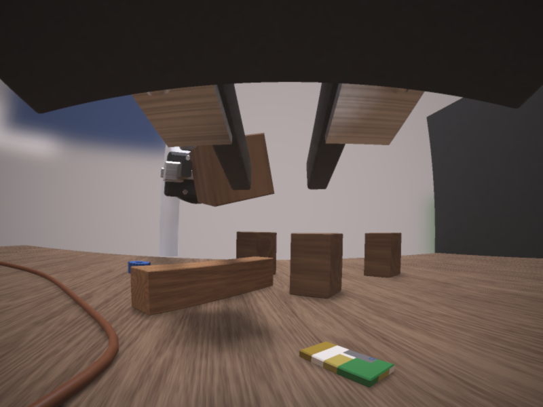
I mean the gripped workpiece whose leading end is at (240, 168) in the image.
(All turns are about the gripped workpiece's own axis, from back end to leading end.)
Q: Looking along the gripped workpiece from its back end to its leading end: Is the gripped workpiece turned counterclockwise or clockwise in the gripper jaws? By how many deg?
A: clockwise, 15°
